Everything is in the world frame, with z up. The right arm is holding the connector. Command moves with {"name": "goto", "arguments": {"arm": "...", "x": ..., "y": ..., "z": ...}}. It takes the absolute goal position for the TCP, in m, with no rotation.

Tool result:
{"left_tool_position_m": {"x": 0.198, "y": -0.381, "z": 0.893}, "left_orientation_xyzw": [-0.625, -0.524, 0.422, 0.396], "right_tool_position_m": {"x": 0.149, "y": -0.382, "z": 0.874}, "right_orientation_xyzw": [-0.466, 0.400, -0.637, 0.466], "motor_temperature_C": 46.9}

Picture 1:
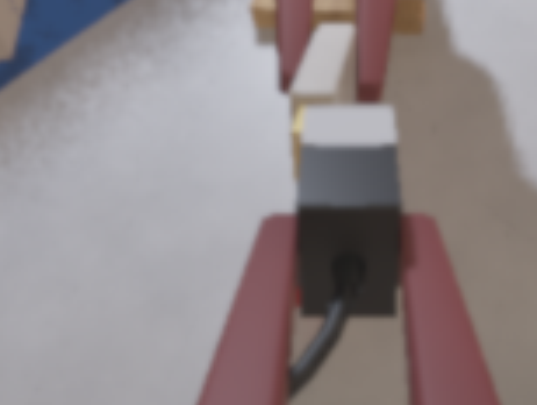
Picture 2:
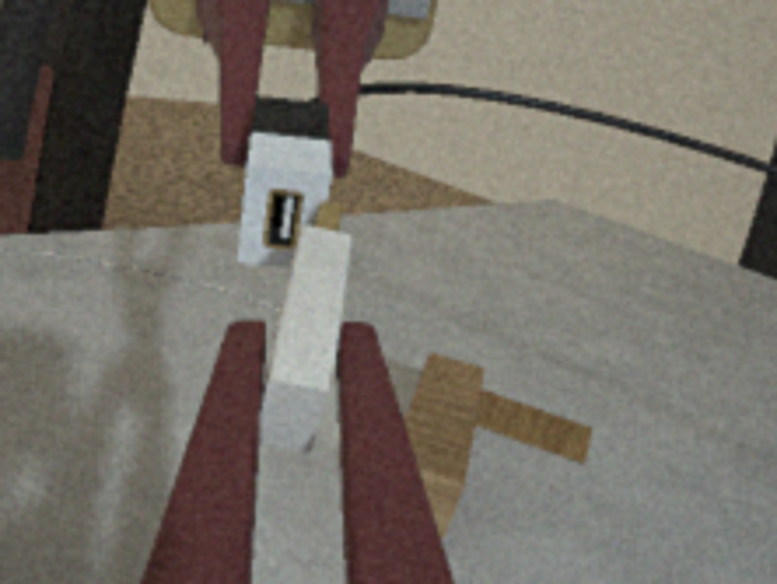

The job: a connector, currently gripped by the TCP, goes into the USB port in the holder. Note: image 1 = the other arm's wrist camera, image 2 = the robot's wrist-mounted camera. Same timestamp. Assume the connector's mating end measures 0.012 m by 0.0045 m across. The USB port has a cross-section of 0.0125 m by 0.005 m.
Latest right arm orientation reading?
[-0.466, 0.400, -0.637, 0.466]
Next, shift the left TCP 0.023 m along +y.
{"name": "goto", "arguments": {"arm": "left", "x": 0.198, "y": -0.358, "z": 0.893}}
